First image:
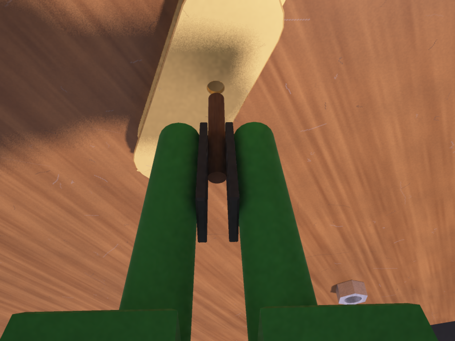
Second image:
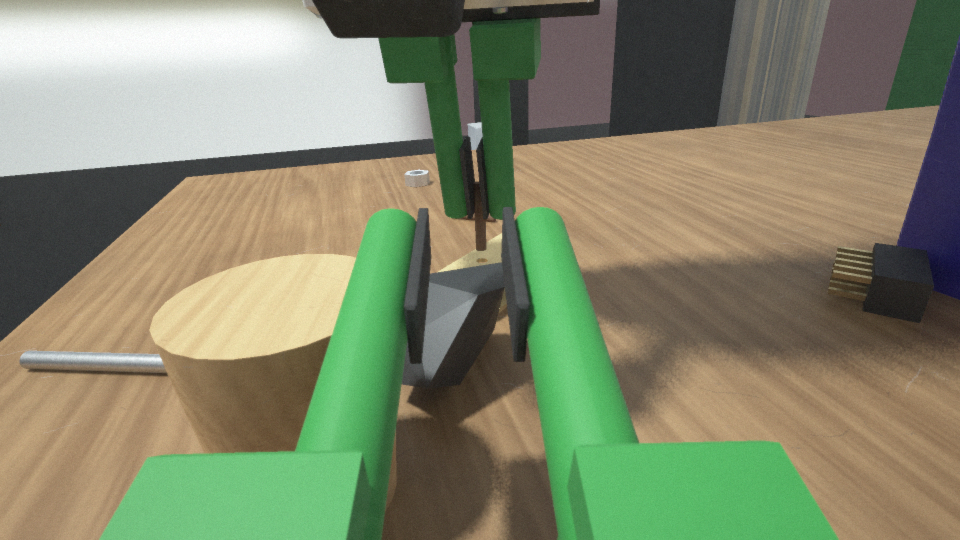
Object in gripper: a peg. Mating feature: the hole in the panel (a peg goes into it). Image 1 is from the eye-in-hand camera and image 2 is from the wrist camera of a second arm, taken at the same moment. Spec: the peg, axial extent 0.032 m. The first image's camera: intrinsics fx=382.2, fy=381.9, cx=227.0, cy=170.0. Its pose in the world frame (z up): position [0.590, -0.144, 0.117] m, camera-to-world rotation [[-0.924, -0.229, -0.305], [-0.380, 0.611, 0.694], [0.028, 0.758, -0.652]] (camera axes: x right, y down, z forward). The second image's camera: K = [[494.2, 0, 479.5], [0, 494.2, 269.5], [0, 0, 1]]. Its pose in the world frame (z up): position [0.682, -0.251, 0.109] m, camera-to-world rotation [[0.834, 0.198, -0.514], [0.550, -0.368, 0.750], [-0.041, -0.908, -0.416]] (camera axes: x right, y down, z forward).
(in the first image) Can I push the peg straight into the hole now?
Yes. It's lined up and straight, so guide it straight in.
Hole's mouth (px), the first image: (215, 88)
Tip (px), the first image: (216, 98)
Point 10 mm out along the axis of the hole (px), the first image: (216, 108)
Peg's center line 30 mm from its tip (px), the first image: (217, 173)
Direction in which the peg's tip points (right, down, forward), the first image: [-0.03, -0.77, 0.64]
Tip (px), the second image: (481, 249)
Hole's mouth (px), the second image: (482, 260)
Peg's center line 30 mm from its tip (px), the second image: (478, 185)
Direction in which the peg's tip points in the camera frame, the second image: [0.04, 0.92, 0.40]
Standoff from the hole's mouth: 5.8 mm
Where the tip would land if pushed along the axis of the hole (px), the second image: (481, 260)
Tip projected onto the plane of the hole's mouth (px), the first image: (216, 87)
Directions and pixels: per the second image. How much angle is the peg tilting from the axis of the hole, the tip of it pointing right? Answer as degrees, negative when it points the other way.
0
